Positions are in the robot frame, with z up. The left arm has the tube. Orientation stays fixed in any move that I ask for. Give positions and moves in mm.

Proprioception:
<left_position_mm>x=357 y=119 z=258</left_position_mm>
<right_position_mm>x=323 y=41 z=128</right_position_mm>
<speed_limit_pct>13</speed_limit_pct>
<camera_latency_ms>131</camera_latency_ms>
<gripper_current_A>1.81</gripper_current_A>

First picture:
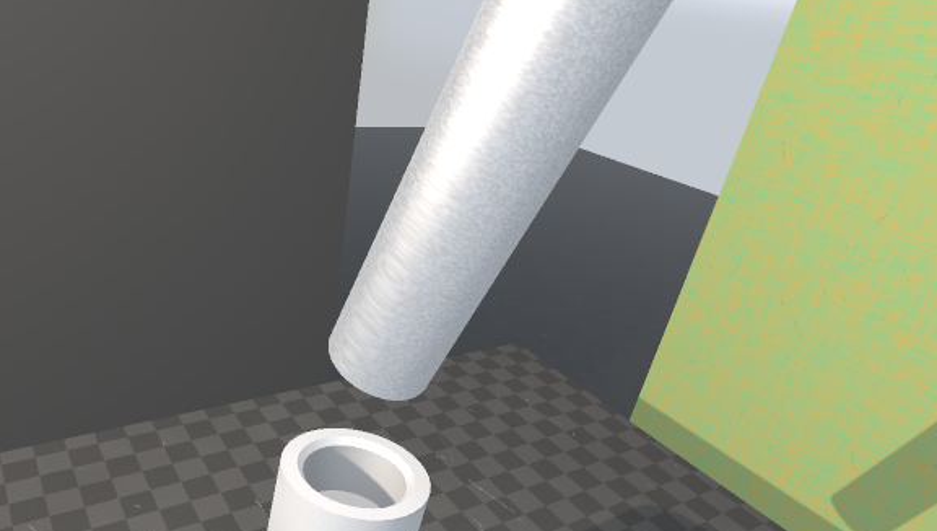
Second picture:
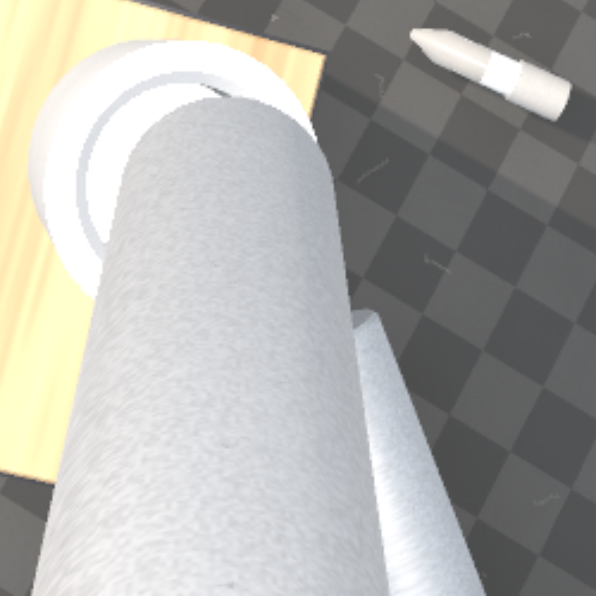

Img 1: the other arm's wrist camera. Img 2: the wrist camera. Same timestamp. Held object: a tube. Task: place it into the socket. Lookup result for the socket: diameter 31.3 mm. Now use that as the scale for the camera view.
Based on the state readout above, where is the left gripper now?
x=357 y=119 z=258
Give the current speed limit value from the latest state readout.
13%
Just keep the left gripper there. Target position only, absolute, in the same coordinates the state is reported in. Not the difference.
x=357 y=119 z=258
